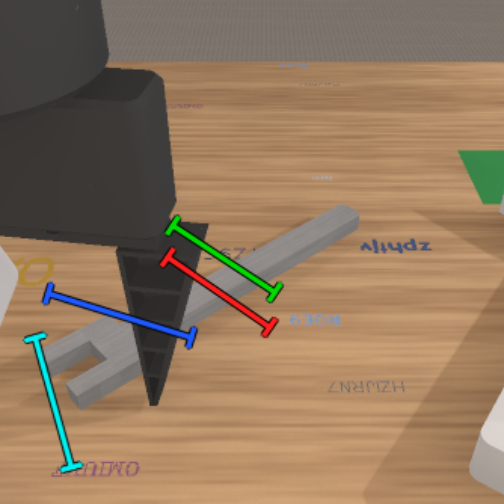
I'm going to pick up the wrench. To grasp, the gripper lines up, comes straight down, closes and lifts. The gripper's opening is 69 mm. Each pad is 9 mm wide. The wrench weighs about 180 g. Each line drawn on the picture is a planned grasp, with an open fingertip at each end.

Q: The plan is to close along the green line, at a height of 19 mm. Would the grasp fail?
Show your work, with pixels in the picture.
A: Open fingertips: (172, 225) and (274, 292)
Way in: clear.
Between the pads: nothing. They close 10 mm short of it.
Answer: Yes.
